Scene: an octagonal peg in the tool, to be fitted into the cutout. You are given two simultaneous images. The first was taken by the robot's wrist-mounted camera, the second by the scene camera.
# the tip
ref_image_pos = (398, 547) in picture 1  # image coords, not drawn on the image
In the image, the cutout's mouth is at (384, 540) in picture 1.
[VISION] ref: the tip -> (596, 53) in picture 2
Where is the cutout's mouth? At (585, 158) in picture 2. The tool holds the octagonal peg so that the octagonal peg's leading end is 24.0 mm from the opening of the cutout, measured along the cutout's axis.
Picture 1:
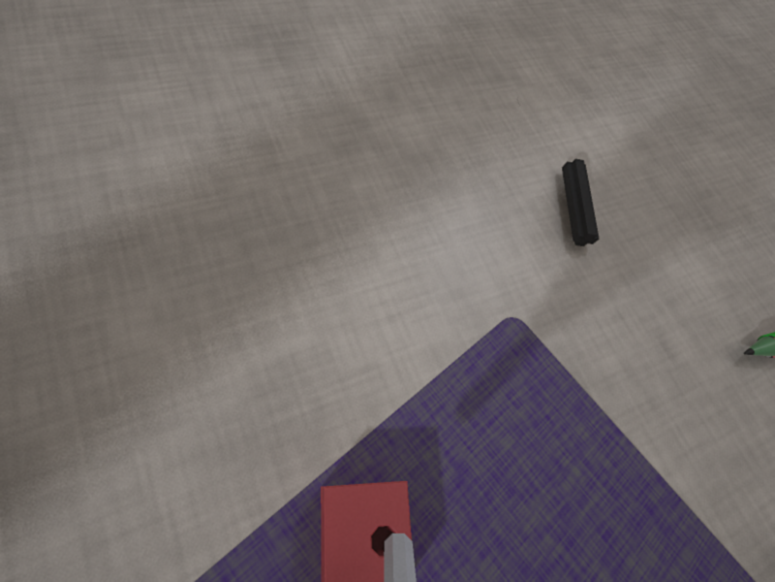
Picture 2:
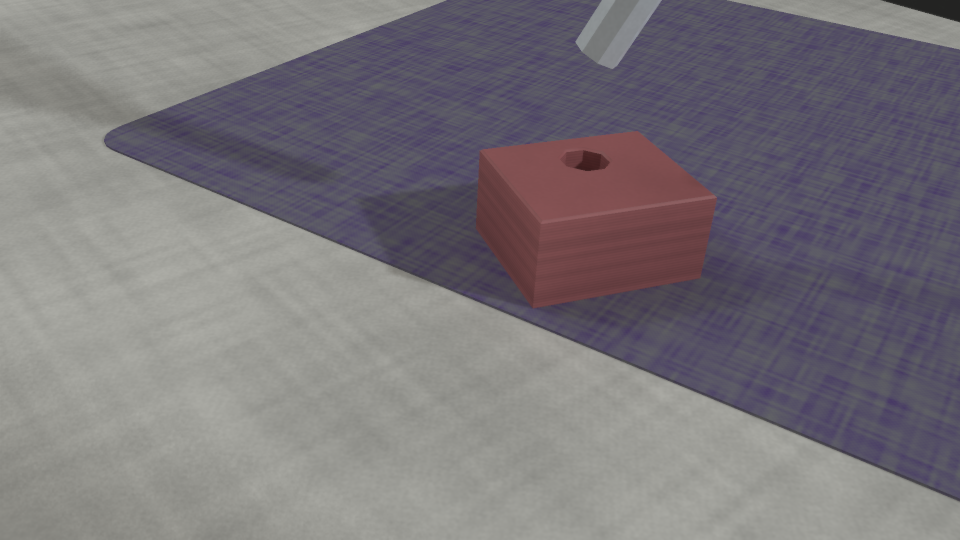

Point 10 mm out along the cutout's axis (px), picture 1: (389, 543)
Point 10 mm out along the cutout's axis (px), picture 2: (590, 116)
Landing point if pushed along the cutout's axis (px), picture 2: (583, 159)
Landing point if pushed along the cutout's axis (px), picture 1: (384, 539)
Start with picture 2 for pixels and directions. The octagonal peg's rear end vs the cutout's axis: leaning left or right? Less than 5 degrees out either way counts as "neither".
Right
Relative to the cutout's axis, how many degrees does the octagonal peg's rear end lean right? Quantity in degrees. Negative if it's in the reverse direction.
26
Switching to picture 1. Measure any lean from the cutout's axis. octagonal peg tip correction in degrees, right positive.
-11
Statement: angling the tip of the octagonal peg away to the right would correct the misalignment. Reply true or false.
false
